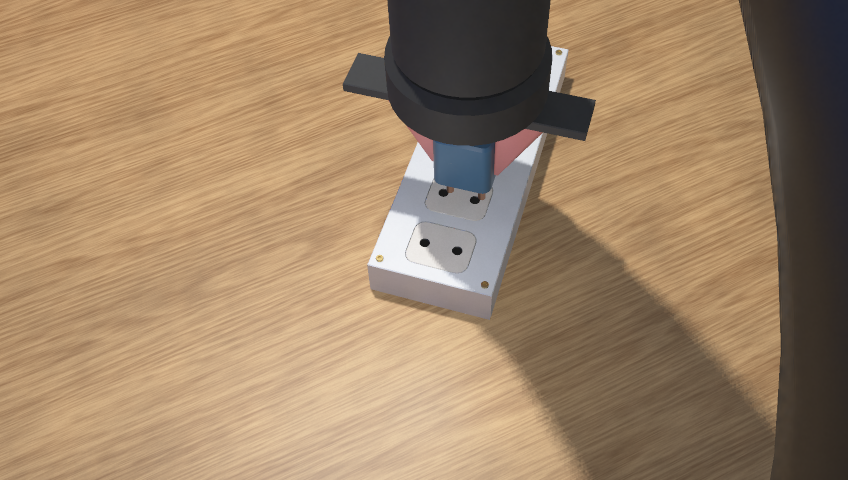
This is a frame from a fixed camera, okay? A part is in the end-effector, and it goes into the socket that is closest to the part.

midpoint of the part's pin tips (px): (466, 194)
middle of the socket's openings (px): (459, 196)
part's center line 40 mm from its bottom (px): (466, 149)
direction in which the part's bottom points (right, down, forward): [0.03, 0.57, 0.82]
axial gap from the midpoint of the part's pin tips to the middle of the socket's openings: 0.3 mm
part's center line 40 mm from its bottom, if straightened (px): (467, 149)
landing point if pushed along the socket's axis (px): (466, 194)

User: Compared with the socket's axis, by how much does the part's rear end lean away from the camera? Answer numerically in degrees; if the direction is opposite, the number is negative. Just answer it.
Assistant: 0

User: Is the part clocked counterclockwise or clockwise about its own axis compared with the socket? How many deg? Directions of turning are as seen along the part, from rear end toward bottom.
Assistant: 0 degrees

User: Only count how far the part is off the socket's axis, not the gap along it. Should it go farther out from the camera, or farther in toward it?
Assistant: Farther in toward the camera, 1.5 mm.

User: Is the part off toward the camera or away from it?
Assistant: away

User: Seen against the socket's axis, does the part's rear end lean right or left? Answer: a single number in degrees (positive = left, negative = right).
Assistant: 1

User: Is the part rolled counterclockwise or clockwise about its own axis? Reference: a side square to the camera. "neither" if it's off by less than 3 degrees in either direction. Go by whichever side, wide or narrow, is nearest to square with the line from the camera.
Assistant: clockwise
